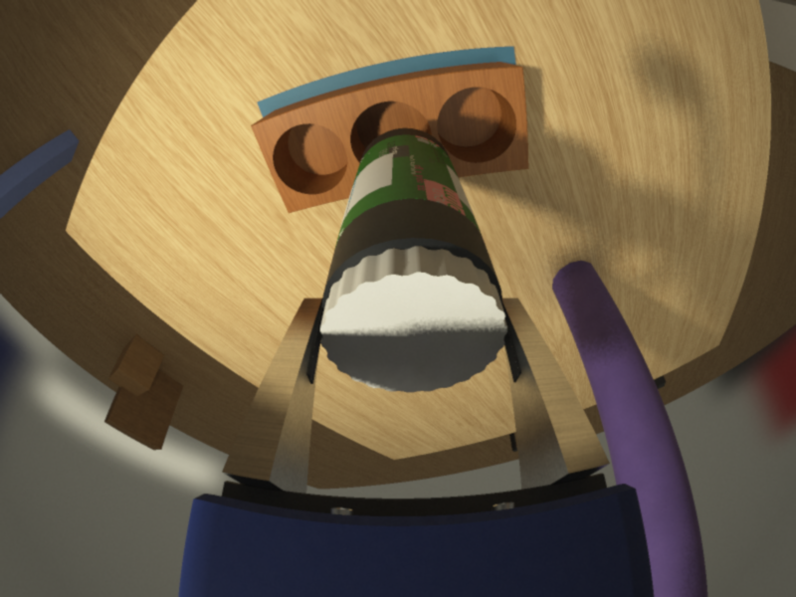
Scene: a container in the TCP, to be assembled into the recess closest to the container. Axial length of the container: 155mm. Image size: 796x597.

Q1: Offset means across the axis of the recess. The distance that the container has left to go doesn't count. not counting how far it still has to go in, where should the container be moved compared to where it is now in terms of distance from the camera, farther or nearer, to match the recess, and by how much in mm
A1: nearer, 11 mm
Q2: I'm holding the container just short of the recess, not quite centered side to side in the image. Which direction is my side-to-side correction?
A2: Leftward.
